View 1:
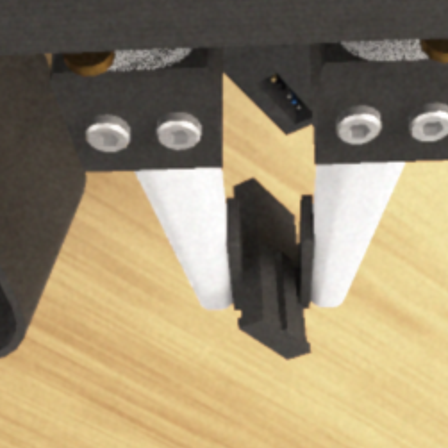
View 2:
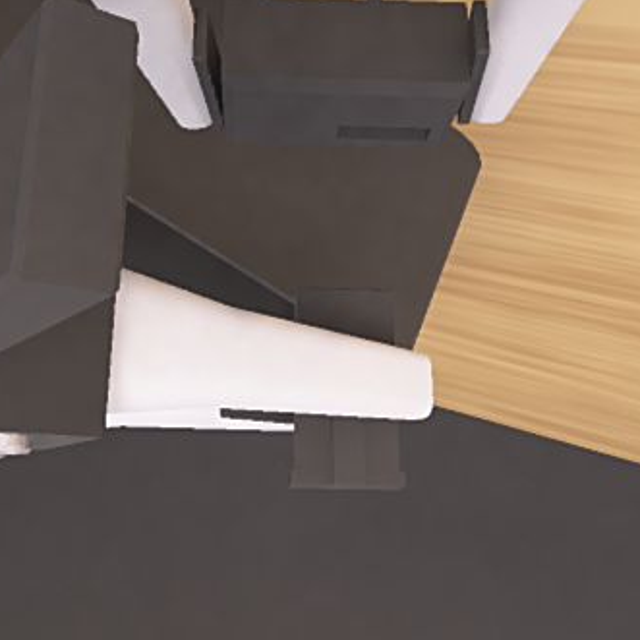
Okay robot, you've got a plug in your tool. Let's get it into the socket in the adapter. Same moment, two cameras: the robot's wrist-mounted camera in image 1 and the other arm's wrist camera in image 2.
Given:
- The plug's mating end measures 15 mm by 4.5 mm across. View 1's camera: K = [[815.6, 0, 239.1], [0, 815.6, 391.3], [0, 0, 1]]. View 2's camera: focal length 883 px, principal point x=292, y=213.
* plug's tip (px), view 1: x=264, y=200
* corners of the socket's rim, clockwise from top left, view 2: x=338, y=125, x=431, y=128, x=425, y=140, x=335, y=138
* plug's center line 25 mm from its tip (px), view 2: x=345, y=454
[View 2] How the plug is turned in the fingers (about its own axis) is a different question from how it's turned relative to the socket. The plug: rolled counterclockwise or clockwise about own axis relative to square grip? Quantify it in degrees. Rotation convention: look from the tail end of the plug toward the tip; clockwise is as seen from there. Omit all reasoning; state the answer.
counterclockwise, 31 deg
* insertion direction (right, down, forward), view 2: [0.01, -0.94, 0.34]
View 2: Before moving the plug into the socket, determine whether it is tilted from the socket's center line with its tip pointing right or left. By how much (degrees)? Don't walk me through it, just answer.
0 deg
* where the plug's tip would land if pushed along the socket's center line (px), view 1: x=262, y=83
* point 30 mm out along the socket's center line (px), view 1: x=290, y=226
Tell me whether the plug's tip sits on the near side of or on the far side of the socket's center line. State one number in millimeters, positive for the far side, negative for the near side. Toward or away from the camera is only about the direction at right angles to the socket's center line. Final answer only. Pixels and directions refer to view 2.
0.6
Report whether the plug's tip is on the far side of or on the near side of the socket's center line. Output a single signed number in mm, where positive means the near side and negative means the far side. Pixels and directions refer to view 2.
-0.6
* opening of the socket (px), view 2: x=382, y=133
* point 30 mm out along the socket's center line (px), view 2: x=388, y=308
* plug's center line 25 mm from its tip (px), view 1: x=274, y=318
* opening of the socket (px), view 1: x=286, y=100
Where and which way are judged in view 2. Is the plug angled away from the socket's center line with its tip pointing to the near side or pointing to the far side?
far side
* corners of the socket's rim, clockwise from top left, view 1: x=256, y=83, x=277, y=73, x=315, y=115, x=295, y=124
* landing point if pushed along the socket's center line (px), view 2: x=341, y=136
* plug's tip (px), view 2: x=343, y=292
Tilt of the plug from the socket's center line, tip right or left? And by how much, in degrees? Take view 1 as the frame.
left, 3 deg
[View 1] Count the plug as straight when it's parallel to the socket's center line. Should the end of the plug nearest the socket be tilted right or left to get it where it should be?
right
